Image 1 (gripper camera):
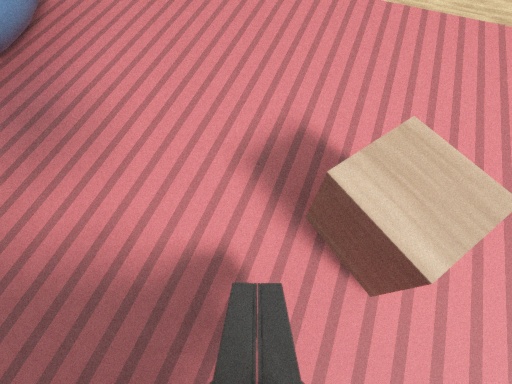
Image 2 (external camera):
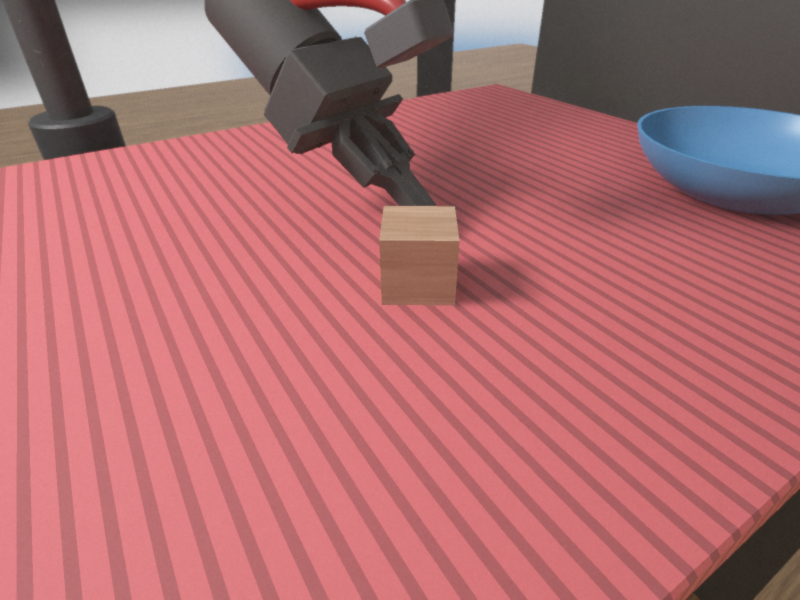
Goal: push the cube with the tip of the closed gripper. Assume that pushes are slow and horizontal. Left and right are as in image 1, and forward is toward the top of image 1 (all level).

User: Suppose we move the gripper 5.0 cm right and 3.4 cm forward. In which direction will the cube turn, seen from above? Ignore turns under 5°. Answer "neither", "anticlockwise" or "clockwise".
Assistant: clockwise
